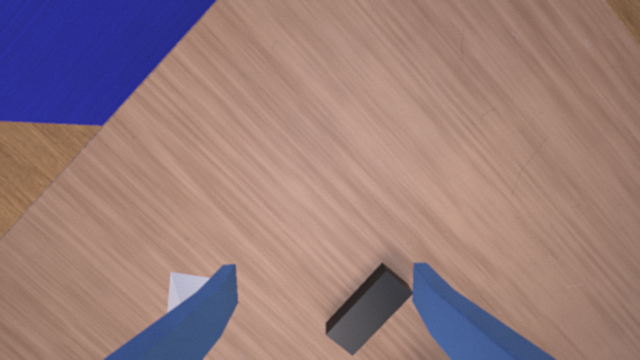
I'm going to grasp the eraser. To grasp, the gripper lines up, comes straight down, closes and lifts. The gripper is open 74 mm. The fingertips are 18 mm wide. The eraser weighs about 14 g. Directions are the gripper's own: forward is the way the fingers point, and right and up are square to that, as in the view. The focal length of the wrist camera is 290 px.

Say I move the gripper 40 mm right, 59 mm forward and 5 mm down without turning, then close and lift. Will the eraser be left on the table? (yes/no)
yes
